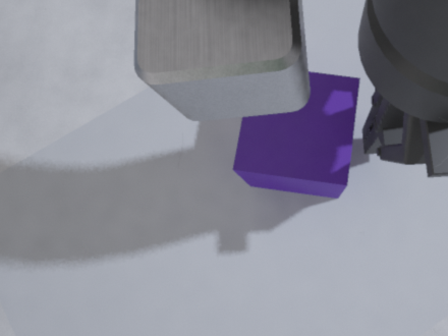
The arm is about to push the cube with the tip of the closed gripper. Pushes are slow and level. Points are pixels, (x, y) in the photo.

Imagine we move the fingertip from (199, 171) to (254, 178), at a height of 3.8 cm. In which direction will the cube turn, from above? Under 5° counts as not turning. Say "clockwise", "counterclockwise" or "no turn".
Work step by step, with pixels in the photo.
In the photo, it goes mostly right.
The center of mass is at (299, 138).
The push's line passes below the center of mass.
Pushing right, below the center of mass, turns it counterclockwise.
Answer: counterclockwise
